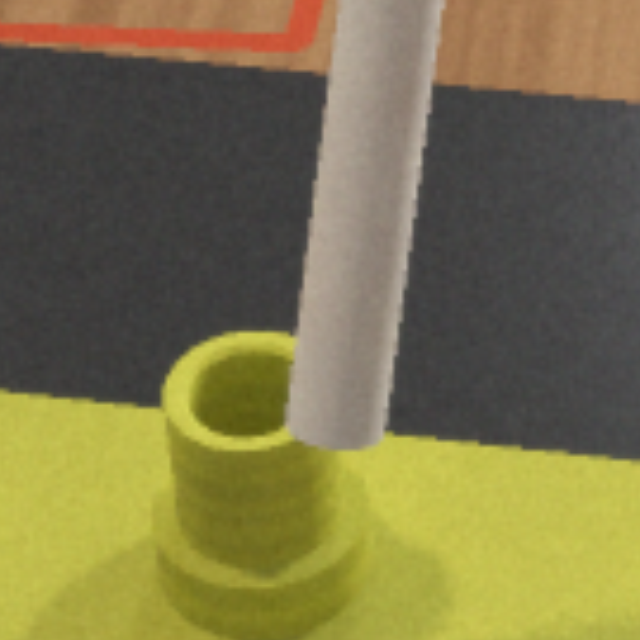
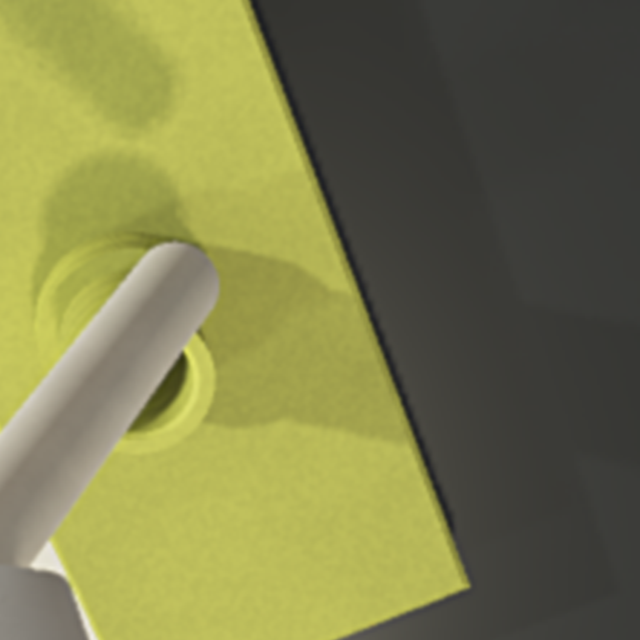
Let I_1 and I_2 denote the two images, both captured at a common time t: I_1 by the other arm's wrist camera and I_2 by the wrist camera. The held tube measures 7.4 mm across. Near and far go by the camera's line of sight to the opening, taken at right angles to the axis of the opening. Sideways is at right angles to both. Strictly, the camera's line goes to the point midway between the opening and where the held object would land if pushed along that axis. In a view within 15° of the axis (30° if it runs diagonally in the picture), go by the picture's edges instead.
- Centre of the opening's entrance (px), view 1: [249, 389]
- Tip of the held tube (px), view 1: [334, 429]
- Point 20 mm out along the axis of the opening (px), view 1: [230, 187]
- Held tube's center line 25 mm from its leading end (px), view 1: [376, 110]
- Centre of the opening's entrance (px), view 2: [140, 385]
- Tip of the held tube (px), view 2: [177, 283]
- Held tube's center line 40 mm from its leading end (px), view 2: [22, 487]
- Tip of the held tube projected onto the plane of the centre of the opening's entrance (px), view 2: [173, 272]
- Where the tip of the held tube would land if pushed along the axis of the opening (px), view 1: [336, 460]
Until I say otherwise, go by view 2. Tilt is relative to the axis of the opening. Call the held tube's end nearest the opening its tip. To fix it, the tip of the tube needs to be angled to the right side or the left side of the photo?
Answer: It needs to be angled to the left side.
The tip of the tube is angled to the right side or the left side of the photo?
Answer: It is angled to the right side.
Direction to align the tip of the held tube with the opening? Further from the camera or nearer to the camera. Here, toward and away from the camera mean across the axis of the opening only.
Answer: Further
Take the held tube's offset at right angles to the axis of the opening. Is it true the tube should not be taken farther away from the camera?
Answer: No
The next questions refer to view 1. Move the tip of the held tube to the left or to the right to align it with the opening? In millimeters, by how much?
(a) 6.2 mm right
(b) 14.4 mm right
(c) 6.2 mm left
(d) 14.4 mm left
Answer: c
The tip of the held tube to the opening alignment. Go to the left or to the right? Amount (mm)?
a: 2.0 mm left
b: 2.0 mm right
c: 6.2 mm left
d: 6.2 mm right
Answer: c
